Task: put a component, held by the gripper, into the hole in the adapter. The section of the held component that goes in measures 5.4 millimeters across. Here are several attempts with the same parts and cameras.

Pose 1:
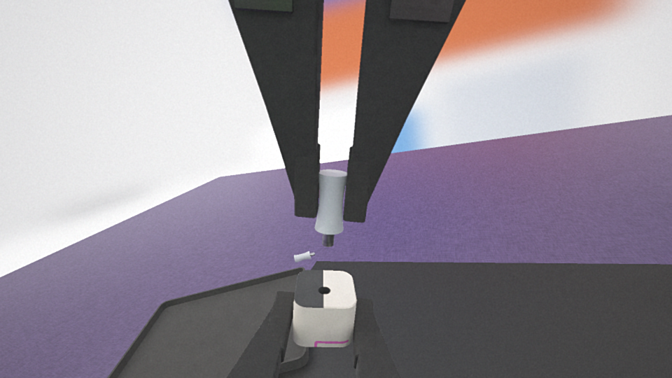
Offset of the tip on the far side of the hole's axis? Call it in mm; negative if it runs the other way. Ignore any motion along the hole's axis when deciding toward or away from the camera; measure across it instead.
0
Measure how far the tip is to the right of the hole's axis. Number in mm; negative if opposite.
0
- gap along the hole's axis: 25 mm

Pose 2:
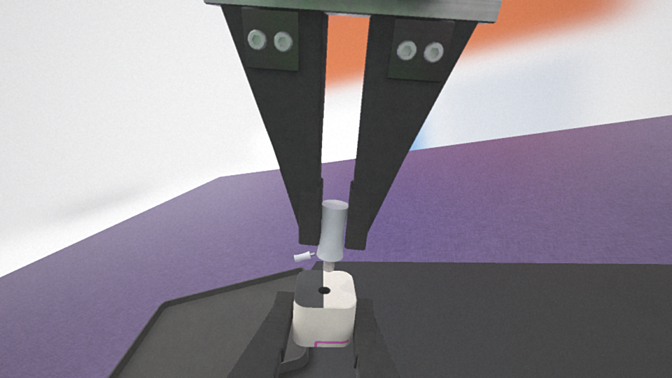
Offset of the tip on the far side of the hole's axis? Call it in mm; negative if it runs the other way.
4
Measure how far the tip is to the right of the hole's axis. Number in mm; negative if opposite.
1
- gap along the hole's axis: 9 mm

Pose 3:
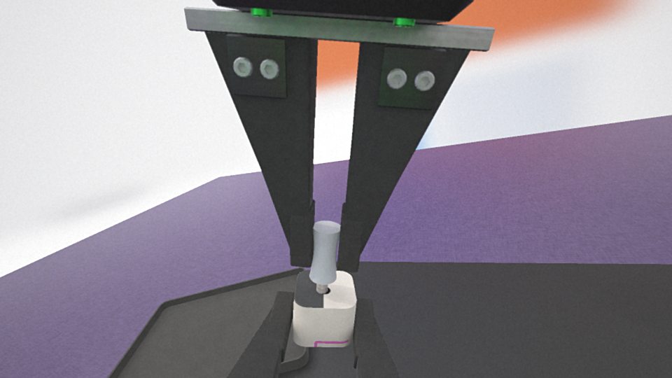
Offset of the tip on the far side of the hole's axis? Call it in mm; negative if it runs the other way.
-1
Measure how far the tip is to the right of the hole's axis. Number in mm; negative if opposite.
-1
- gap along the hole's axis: 0 mm

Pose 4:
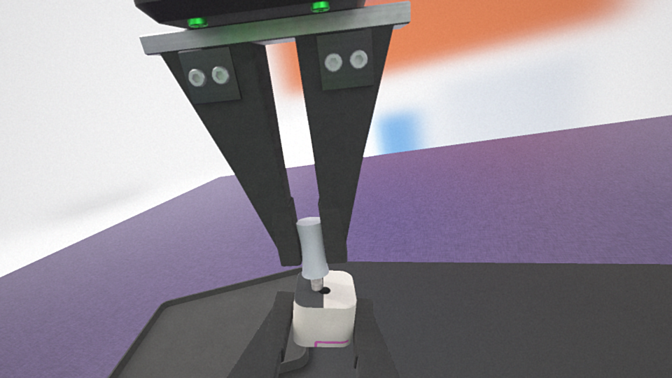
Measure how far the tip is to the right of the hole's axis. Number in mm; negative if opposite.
-3
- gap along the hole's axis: 1 mm

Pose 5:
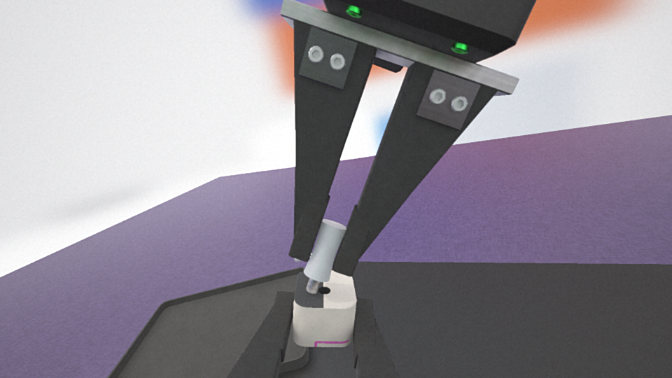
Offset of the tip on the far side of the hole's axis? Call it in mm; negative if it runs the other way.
-2
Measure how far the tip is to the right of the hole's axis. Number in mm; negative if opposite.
-6
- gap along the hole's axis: 1 mm

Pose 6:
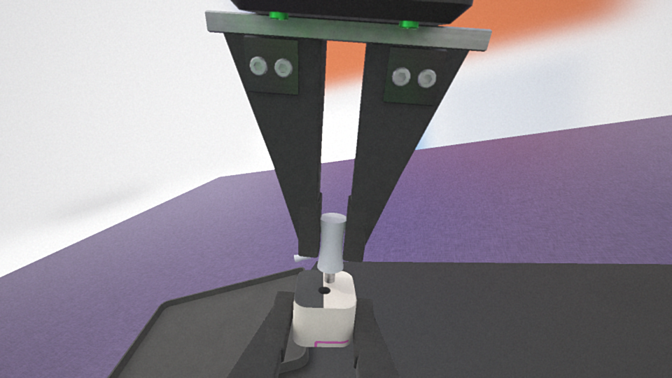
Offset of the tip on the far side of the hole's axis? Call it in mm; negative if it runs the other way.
6
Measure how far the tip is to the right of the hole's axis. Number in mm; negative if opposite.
2
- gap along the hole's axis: 2 mm

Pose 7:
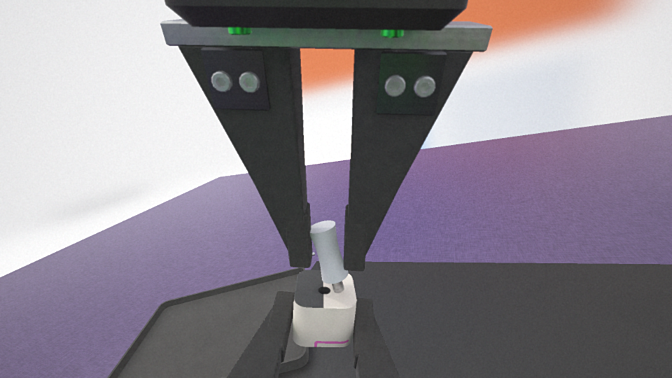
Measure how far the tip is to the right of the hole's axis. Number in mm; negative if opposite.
7
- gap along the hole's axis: 1 mm

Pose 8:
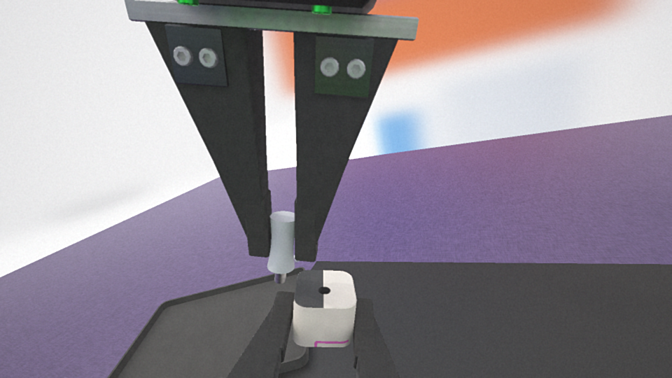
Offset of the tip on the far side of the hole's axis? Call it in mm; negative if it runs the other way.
4
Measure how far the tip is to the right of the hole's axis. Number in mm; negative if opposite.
-22
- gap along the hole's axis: 2 mm
